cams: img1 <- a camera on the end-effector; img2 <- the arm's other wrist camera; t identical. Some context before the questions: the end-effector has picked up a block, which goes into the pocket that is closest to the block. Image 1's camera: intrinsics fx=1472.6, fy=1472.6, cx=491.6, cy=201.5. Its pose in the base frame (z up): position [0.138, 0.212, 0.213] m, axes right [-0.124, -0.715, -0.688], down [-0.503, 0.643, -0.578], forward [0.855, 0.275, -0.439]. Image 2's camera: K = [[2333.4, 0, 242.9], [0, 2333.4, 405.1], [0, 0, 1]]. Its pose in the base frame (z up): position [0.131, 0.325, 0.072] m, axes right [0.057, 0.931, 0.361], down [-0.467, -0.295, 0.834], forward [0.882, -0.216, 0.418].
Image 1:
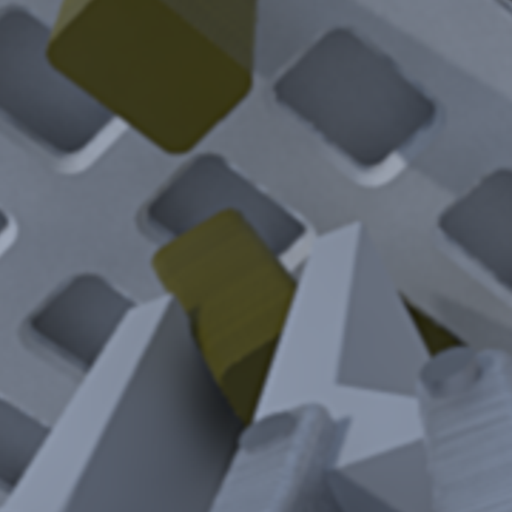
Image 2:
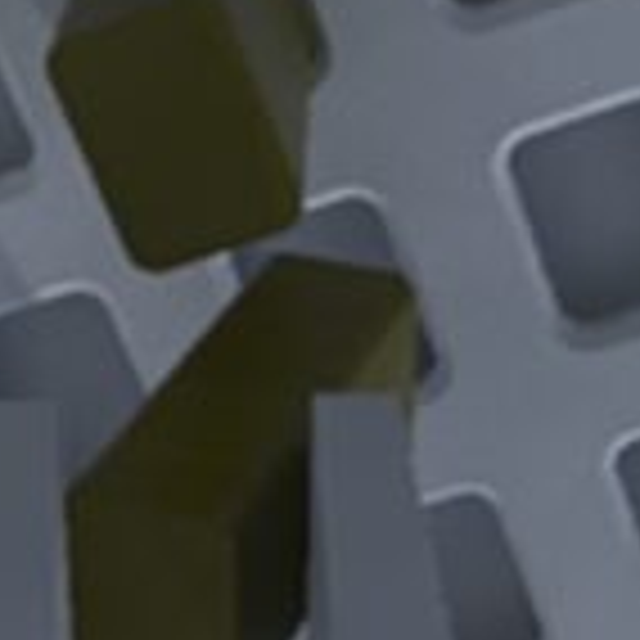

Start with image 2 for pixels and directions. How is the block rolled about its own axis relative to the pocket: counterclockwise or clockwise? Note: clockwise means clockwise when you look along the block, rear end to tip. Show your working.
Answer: Across its tip, its midline runs from (262, 346) to (415, 375)
Matched to the pocket, that would run from (267, 372) to (410, 349)
So it's rolled about 21° clockwise
Answer: clockwise
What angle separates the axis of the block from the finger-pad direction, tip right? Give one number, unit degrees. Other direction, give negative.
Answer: +24
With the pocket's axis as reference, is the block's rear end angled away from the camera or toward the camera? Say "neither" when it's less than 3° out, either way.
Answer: away
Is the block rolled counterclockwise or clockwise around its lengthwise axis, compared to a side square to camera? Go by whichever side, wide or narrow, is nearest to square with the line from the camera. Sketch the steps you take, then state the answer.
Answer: Across its tip, its midline runs from (262, 346) to (415, 375)
Square to the camera, that would run from (272, 312) to (403, 409)
So it's rolled about 31° counterclockwise
Answer: counterclockwise
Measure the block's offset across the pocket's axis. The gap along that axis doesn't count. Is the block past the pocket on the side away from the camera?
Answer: No
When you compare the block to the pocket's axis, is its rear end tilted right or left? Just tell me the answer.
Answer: left
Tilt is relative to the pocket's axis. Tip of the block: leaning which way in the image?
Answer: Right
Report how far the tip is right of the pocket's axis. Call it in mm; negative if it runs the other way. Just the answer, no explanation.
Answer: +0.5
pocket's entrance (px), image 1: (227, 229)
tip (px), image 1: (225, 285)
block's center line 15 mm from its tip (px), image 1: (255, 329)
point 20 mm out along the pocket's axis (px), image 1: (220, 318)
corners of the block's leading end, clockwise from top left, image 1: (144, 256), (235, 201), (302, 312), (215, 366)
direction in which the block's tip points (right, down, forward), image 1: [-0.39, -0.30, 0.87]
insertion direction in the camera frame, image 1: [-0.11, -0.51, 0.85]
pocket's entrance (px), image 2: (332, 317)
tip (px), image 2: (337, 361)
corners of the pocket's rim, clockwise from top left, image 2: (216, 246), (371, 193), (446, 385), (295, 434)
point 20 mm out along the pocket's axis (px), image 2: (330, 430)
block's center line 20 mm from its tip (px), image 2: (240, 492)
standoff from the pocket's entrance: 10.9 mm
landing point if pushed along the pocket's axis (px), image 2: (338, 302)
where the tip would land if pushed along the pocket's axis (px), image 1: (229, 238)
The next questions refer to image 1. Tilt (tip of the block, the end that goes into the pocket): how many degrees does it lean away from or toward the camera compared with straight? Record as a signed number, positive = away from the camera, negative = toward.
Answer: 14°
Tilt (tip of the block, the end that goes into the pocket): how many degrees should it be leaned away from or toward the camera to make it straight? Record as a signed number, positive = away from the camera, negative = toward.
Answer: -14°
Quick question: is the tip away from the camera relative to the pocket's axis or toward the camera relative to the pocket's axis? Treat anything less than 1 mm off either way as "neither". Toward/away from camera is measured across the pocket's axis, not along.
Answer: away
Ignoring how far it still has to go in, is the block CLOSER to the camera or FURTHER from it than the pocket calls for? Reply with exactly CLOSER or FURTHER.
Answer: FURTHER
